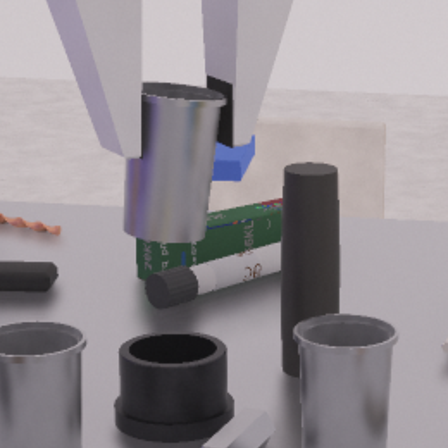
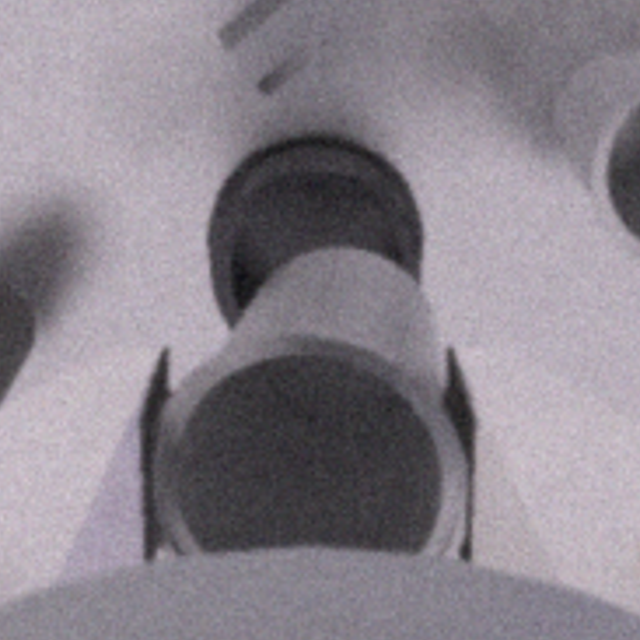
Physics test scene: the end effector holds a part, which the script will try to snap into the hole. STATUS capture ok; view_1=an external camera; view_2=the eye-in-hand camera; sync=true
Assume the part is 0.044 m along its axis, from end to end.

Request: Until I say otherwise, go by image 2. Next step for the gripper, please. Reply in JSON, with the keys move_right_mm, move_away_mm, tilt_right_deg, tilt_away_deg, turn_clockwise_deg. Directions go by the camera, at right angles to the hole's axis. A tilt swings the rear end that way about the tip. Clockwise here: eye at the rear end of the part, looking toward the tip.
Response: {"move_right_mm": -3.1, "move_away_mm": 2.0, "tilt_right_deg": 6, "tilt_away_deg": 1, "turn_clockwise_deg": 0}
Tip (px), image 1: [164, 232]
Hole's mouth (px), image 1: [173, 348]
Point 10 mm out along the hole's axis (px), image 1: [172, 318]
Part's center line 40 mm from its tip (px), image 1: [174, 103]
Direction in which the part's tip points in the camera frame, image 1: [-0.13, 0.95, 0.30]
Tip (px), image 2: [341, 342]
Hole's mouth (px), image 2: [316, 273]
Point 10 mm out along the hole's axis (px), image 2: [316, 291]
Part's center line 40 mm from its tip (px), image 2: [308, 475]
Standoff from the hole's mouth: 39 mm
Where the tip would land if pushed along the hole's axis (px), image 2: [335, 260]
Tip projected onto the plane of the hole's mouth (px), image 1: [167, 352]
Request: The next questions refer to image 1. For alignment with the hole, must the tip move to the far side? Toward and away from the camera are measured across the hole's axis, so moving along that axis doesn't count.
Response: Yes
